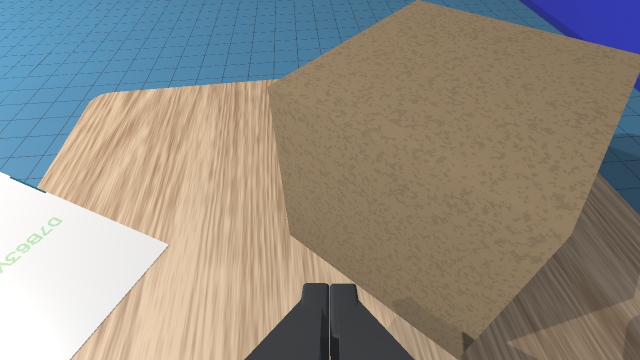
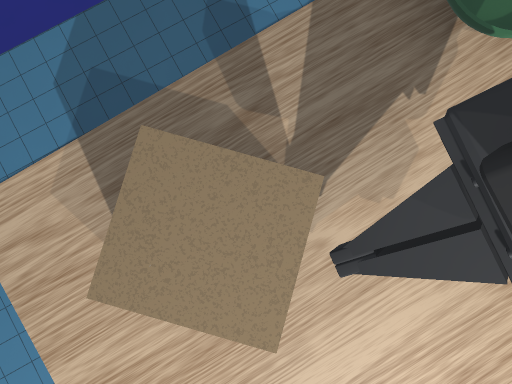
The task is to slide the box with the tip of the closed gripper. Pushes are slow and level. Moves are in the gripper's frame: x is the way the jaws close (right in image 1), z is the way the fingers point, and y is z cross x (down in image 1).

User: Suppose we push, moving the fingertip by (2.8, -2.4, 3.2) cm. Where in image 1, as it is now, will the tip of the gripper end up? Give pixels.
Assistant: (404, 204)

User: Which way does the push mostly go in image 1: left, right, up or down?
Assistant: up

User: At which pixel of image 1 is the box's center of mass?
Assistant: (435, 161)

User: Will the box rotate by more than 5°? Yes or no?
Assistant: No
